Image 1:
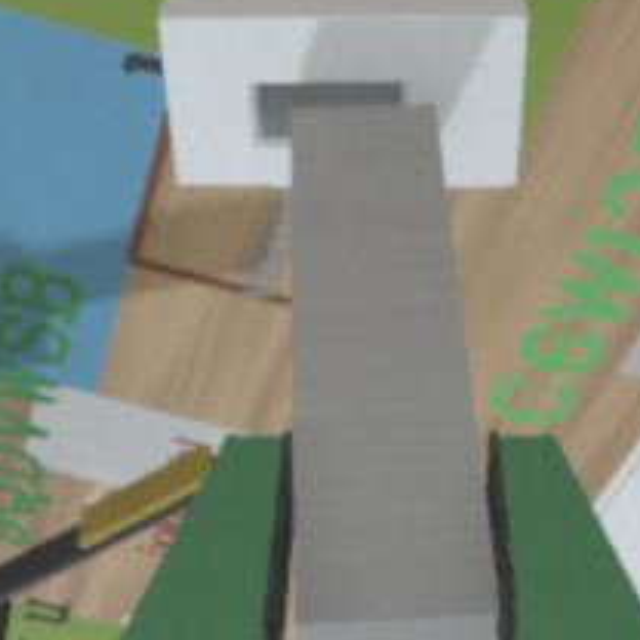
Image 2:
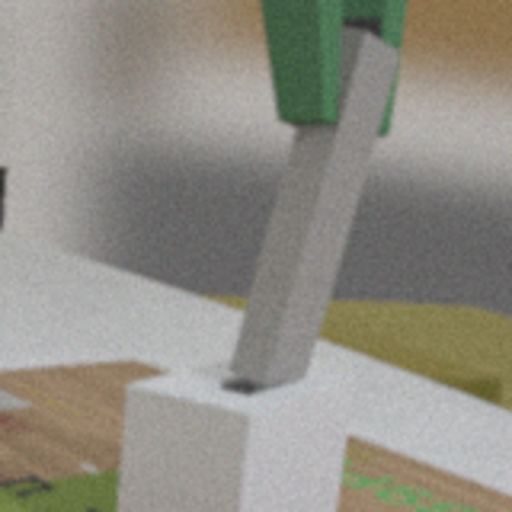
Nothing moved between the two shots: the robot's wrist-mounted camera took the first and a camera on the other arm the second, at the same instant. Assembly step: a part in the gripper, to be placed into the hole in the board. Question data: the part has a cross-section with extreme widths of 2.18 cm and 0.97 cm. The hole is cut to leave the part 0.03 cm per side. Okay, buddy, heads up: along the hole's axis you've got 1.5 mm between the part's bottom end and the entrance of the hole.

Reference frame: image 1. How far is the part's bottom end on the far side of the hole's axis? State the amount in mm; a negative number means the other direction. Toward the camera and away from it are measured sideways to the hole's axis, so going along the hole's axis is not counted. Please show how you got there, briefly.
Image 1: leading end at (363, 129), hole at (329, 115)
Image 2: leading end at (267, 375), hole at (250, 383)
Let g be the gap along the axis, d the offset away from image 1's camera, and s the offset to the right in image 1
s ≈ 5.3 mm
In image 1 it looks 1.8 mm out along the axis: 0.56 g + 0.83 d - 0.02 s = 1.8
In image 2 it looks 2.3 mm out along the axis: 0.98 g - 0.11 d + 0.18 s = 2.3
Solving: g = 1.5 mm, d = 1.3 mm
So: 1.3
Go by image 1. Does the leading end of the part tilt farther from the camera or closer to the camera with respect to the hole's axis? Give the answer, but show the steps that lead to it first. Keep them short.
Leading end at (363, 129)
50 mm back along its center line: (381, 403)
If it were straight, that would be at (355, 365)
The difference has a component of 40.9 px farther from the camera
At about 5.55 px/mm, that's 40.9 / 5.55 = 7.4 mm
Its back end leans asin(7.4 / 50) = 9° that way, so its leading end points closer to the camera
So: closer
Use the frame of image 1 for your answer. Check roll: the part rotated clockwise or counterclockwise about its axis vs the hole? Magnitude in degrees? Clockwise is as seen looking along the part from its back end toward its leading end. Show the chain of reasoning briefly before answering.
Across its leading end, its midline runs from (292, 132) to (434, 126)
Matched to the hole, that would run from (292, 132) to (434, 126)
So it's rolled about 0°
So: 0 deg
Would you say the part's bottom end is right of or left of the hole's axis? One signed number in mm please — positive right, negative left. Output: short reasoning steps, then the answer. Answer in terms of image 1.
Leading end at (363, 129), hole at (329, 115)
Gap along the axis ≈ 1.5 mm
Pushed straight in, it lands at (363, 123)
Its miss has a component of 34.4 px right
Scale that way ≈ 6.5 px/mm
Offset = 34.4 / 6.5 = 5.3 mm
So: 5.3
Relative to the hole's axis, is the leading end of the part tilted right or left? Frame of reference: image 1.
left
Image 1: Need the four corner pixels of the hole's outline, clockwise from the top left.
(255, 87), (402, 87), (402, 142), (259, 142)
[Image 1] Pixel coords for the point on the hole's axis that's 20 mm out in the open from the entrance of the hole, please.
(323, 194)
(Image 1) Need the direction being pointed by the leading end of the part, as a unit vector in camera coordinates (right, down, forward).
[-0.06, -0.64, 0.77]
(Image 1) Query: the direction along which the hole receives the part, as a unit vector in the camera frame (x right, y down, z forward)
[0.00, -0.51, 0.86]
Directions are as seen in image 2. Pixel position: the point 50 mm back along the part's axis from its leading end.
(327, 169)
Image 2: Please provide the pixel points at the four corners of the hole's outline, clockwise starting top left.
(207, 385), (254, 372), (291, 381), (246, 394)
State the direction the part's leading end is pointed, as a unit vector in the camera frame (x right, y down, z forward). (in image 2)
[-0.25, 0.90, 0.36]
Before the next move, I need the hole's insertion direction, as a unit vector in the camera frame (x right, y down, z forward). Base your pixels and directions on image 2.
[-0.10, 0.94, 0.34]
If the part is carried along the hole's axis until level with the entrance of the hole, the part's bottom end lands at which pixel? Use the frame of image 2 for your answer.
(267, 381)
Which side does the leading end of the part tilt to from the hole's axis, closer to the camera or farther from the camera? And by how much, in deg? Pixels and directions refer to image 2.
farther, 1 deg
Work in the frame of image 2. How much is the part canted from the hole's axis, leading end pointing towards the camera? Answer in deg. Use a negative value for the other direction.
-1
